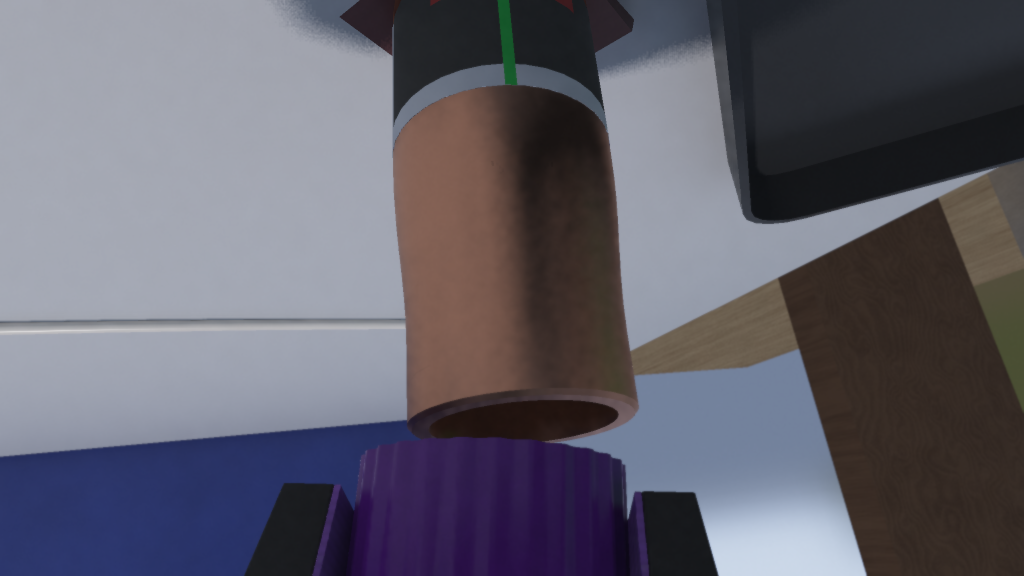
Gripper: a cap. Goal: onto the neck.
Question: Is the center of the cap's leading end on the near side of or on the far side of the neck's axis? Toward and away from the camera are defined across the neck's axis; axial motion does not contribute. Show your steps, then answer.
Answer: Leading end at x=493, y=466, neck at x=523, y=425
Gap along the axis ≈ 4.8 mm
Pushed straight on, it lands at x=491, y=434
Its miss has a component of 6.9 px to the far side
Scale that way ≈ 1.43 px/mm
Offset = 6.9 / 1.43 = 4.8 mm
Final answer: Far side

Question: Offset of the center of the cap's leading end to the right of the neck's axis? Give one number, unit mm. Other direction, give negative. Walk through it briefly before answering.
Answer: Leading end at x=493, y=466, neck at x=523, y=425
Gap along the axis ≈ 4.8 mm
Pushed straight on, it lands at x=491, y=434
Its miss has a component of 32.6 px left
Scale that way ≈ 6.67 px/mm
Offset = 32.6 / 6.67 = 4.9 mm
Final answer: -4.9

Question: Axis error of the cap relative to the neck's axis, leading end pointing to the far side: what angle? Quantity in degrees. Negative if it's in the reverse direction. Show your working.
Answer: If it were straight, the cap would be seen about 81° from end-on
It's seen about 80° from end-on
Its rear end leans 81 - 80 = 1° to the near side, so its leading end points to the far side
Final answer: 1

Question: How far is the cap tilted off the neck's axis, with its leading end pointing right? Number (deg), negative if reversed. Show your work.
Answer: Leading end at x=493, y=466
10 mm back along its center line: x=490, y=536
If it were straight, that would be at x=498, y=536
The difference has a component of 7.4 px left
At about 6.96 px/mm, that's 7.4 / 6.96 = 1.1 mm
Its rear end leans asin(1.1 / 10) = 6° that way, so its leading end points right
Final answer: 6

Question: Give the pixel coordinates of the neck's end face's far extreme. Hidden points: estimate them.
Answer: x=523, y=446

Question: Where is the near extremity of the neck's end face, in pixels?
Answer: x=524, y=396
